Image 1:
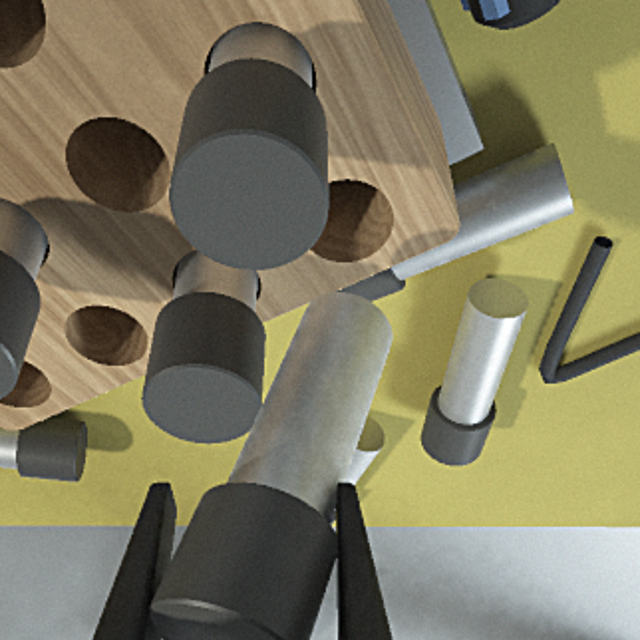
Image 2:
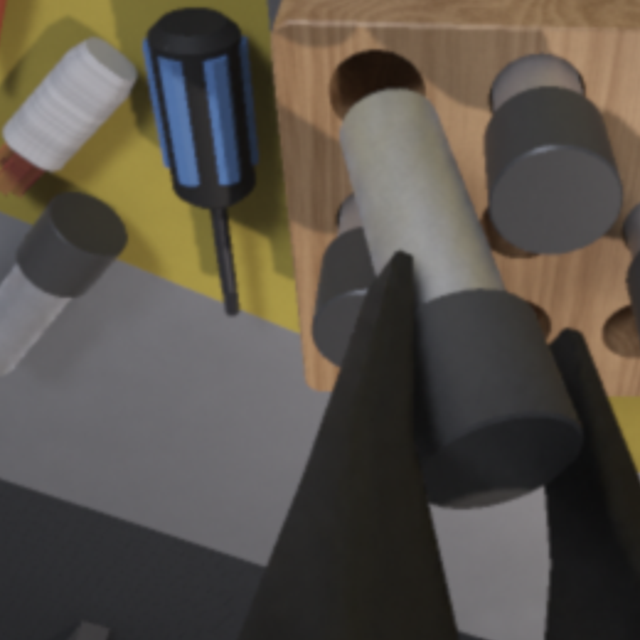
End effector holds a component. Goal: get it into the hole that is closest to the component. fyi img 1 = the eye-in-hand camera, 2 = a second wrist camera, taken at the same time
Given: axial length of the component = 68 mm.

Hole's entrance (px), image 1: (345, 223)
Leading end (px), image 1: (347, 329)
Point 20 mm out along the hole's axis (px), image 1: (348, 286)
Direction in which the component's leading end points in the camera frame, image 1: [0.28, -0.77, 0.57]
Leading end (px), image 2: (389, 130)
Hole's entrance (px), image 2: (377, 94)
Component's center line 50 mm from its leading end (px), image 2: (463, 354)
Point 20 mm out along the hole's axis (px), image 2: (372, 147)
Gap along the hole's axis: 24 mm
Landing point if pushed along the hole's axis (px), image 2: (394, 66)
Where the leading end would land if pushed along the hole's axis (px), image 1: (344, 251)

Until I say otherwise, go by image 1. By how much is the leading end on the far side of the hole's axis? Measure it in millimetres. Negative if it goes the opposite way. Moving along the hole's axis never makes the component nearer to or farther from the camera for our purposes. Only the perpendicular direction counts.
7

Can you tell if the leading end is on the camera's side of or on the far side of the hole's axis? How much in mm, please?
Far side, 7 mm

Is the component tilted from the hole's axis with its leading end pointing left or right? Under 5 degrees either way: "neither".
Right

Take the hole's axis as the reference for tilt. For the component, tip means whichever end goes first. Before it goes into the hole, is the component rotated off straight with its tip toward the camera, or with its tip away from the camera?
It's rotated with its tip away from the camera.

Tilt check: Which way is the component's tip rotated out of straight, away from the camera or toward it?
The tip is rotated 2° away from the camera.

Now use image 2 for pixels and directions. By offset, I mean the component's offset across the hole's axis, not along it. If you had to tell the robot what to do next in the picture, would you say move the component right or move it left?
I'd say move it left.
